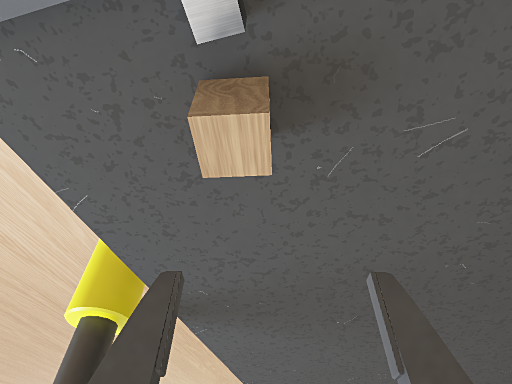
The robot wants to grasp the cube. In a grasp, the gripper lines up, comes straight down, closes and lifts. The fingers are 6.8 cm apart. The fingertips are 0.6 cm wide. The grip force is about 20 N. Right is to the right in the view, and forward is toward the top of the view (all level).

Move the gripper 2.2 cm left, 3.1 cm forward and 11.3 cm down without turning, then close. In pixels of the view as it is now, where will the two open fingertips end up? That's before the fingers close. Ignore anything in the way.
(171, 66) and (292, 65)

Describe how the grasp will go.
The fingers miss it, and close on air.

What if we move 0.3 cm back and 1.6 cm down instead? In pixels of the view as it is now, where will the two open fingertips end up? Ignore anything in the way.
(191, 243) and (356, 243)

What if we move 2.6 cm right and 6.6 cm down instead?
(256, 161) and (386, 161)

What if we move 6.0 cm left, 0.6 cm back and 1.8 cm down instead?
(54, 241) and (211, 242)

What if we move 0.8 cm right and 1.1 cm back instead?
(209, 289) and (382, 290)

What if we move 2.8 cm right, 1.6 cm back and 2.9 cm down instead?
(258, 237) and (403, 238)

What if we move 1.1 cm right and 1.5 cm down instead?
(217, 242) and (386, 242)

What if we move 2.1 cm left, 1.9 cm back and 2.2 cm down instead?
(154, 252) and (300, 253)
